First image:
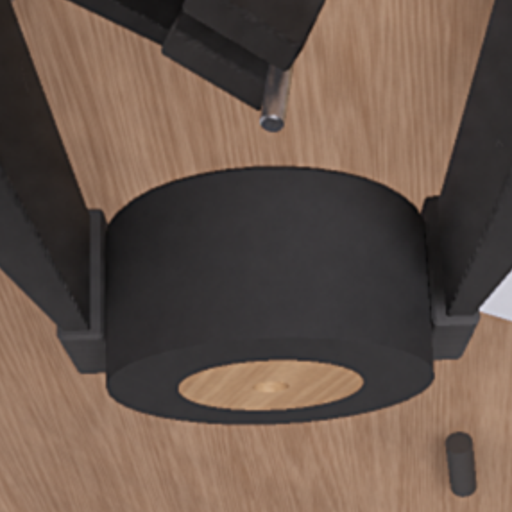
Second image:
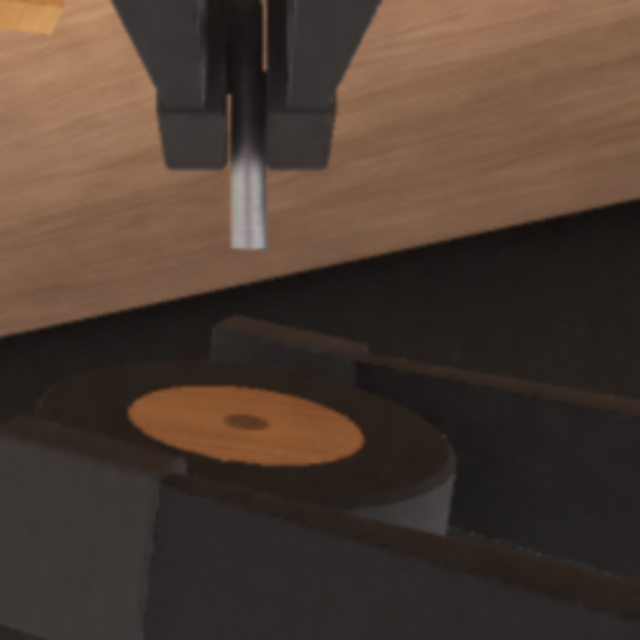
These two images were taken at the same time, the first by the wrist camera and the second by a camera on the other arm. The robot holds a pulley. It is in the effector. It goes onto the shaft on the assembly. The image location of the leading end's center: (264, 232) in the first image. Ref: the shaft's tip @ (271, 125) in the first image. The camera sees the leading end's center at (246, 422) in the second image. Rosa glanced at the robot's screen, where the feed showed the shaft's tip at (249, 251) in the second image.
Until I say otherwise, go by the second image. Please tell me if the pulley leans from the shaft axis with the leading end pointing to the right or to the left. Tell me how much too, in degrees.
right, 8 deg
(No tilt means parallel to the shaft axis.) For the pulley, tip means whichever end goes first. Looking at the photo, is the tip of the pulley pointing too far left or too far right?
It's pointing too far right.
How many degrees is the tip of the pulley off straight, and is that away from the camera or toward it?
14°, toward the camera
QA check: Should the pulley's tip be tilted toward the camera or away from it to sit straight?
The tip should be tilted 14° away from the camera.
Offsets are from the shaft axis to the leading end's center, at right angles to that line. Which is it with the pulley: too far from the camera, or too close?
Too far from the camera, 1.6 mm.
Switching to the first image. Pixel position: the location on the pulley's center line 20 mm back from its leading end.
(270, 376)
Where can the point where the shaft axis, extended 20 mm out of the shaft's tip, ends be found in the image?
(252, 244)
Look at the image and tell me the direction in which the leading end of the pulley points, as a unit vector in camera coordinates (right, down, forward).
[-0.04, -0.97, 0.25]
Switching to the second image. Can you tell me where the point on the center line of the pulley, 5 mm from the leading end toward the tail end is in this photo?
(240, 470)
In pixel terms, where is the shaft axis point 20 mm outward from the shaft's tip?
(253, 454)
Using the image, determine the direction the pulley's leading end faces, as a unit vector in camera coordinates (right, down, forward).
[0.12, -0.97, -0.23]
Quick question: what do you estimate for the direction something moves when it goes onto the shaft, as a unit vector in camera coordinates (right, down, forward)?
[-0.02, -1.00, 0.00]
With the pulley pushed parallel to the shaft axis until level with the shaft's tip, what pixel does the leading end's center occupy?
(243, 251)
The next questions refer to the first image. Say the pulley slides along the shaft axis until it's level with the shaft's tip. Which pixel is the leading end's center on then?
(280, 131)
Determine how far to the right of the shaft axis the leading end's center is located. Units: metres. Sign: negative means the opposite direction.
0.0014
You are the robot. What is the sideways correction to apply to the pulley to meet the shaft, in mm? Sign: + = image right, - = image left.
-1.4 mm
